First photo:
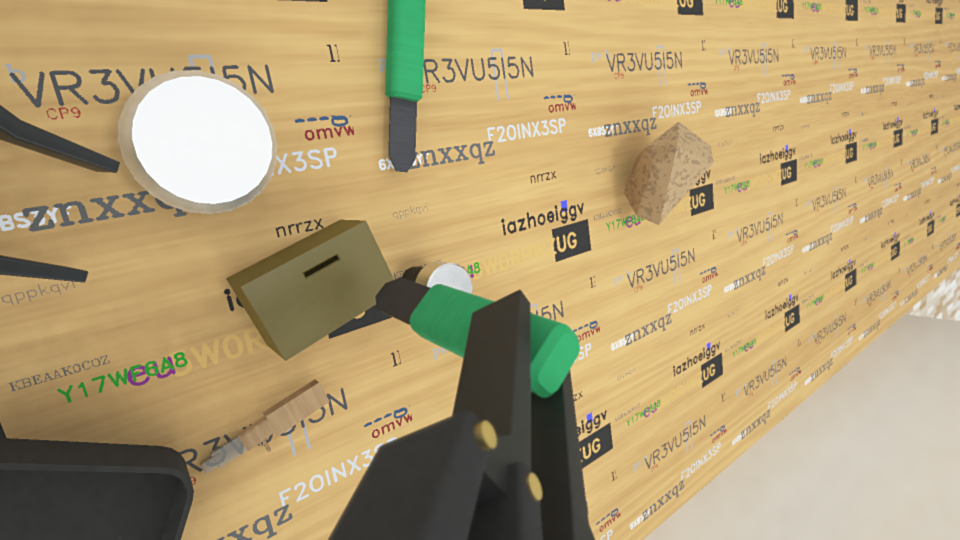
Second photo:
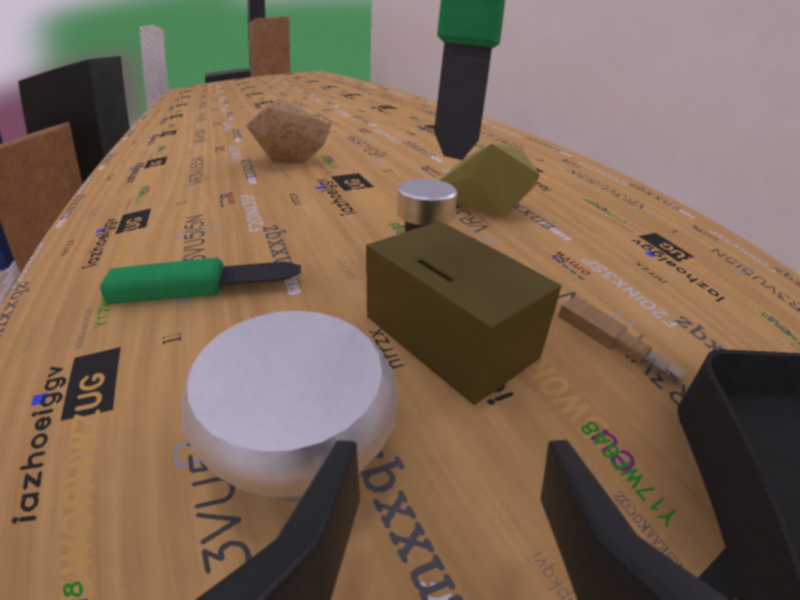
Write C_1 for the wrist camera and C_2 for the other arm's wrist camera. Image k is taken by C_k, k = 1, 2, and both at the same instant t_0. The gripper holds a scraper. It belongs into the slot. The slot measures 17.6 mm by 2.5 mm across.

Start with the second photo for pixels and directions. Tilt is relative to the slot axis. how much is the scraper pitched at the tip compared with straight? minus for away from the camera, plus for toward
+3.1°

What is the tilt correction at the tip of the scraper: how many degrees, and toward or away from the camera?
3.1° away from the camera

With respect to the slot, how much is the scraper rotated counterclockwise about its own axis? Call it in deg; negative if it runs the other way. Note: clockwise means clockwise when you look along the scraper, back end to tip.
23.1

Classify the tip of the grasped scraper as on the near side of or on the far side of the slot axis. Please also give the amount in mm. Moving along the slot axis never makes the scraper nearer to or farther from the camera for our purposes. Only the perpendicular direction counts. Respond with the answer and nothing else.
14.4 mm to the far side

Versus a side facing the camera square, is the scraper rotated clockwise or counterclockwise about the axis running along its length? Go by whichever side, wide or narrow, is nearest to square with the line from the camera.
Clockwise

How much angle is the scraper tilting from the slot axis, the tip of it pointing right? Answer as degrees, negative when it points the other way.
-2.9

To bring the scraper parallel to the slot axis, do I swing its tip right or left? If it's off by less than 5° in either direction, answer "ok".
ok

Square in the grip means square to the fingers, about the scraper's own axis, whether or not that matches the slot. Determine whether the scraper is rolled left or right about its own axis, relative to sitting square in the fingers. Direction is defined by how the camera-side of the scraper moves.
Right

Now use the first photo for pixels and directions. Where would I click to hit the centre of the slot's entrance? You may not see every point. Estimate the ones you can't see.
(322, 266)

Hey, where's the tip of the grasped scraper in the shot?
(380, 290)

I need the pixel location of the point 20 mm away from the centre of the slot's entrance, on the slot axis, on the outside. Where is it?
(337, 270)

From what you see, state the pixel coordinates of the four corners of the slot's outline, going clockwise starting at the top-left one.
(303, 273), (337, 254), (339, 259), (306, 277)

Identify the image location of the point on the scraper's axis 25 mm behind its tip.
(410, 302)

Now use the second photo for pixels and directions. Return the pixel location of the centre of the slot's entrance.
(434, 268)

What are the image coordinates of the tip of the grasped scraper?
(453, 158)

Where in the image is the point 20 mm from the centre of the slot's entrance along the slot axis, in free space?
(439, 216)

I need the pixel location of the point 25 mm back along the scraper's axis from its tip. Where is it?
(462, 87)

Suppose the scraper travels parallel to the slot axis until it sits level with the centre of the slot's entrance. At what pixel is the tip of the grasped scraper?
(444, 250)

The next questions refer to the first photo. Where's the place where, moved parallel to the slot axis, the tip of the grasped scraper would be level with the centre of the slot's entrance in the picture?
(348, 280)

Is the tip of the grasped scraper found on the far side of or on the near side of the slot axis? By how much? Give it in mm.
14.3 mm to the far side
